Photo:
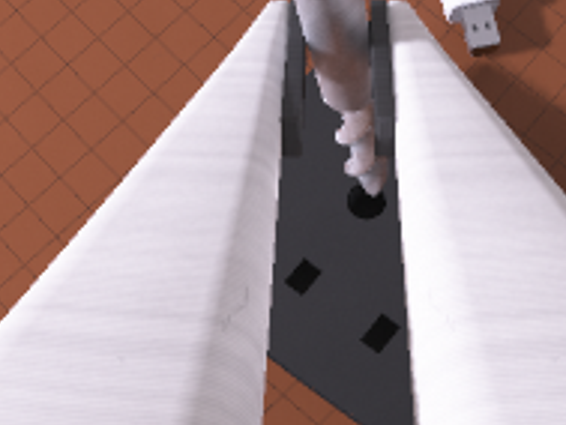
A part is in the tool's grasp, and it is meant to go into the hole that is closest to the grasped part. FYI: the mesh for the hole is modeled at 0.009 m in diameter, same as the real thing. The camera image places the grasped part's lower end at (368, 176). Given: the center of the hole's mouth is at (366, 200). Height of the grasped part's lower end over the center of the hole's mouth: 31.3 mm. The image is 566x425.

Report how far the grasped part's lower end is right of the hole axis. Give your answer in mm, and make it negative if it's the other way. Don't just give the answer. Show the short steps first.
Lower end at (368, 176), hole at (366, 200)
Gap along the axis ≈ 31.3 mm
Pushed straight in, it lands at (364, 210)
Its miss has a component of 2.2 px left
Scale that way ≈ 4.41 px/mm
Offset = 2.2 / 4.41 = 0.5 mm
=> -0.5
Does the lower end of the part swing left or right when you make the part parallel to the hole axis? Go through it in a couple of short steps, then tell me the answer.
Lower end at (368, 176)
50 mm back along its center line: (351, 98)
If it were straight, that would be at (377, 97)
The difference has a component of 26.5 px left
At about 6.39 px/mm, that's 26.5 / 6.39 = 4.1 mm
Its rear end leans asin(4.1 / 50) = 5° that way, so its lower end points right
=> Left
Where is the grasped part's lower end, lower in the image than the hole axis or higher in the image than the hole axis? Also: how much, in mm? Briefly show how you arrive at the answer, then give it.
Lower end at (368, 176), hole at (366, 200)
Gap along the axis ≈ 31.3 mm
Pushed straight in, it lands at (364, 210)
Its miss has a component of 9.7 px down in the image
Scale that way ≈ 4.15 px/mm
Offset = 9.7 / 4.15 = 2.3 mm
=> Lower, 2.3 mm
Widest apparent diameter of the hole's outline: 40 px
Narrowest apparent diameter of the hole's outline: 37 px
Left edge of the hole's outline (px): (346, 200)
